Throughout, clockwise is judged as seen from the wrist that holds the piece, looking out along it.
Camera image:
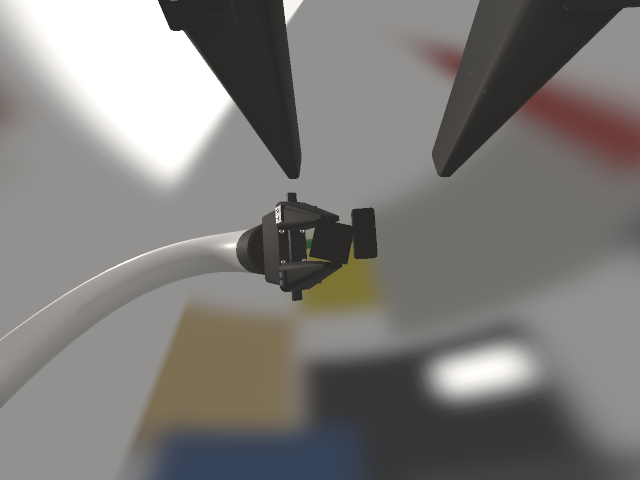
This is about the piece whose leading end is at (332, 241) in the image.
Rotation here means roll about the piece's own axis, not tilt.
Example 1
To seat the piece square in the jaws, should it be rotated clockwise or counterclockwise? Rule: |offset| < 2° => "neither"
clockwise

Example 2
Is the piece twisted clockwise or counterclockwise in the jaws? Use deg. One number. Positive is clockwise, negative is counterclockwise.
-15
